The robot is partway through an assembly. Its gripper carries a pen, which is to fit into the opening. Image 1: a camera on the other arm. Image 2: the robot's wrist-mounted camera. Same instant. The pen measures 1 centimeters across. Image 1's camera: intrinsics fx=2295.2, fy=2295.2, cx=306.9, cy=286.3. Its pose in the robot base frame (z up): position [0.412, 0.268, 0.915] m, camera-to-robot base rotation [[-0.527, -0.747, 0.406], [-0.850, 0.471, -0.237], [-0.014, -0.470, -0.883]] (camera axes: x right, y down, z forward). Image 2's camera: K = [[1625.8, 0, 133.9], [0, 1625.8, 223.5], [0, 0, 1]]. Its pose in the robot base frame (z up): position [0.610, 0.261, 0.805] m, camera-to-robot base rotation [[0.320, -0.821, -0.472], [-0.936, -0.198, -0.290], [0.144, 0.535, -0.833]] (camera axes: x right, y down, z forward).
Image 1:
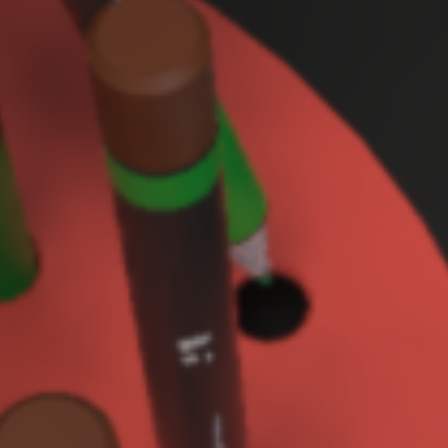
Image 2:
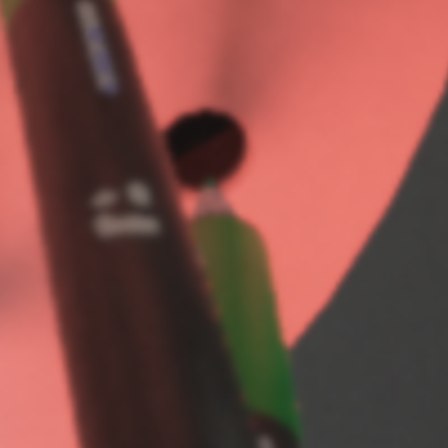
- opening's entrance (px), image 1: [268, 302]
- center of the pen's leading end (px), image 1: [265, 281]
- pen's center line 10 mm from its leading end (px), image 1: [246, 245]
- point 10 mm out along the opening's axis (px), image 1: [265, 265]
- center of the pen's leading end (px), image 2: [210, 183]
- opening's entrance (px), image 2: [202, 153]
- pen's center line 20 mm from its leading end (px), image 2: [218, 264]
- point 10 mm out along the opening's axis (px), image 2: [219, 201]
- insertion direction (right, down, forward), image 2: [-0.14, -0.53, 0.83]
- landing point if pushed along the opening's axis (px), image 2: [199, 155]
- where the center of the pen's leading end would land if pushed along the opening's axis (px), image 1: [267, 304]
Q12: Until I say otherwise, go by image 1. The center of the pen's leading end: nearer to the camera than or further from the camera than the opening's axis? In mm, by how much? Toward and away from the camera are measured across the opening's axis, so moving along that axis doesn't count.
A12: 0.3 mm nearer
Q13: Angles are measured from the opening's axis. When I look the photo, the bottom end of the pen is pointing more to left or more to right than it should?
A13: right
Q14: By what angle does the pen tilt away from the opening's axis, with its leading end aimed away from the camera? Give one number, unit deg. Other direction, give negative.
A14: 0
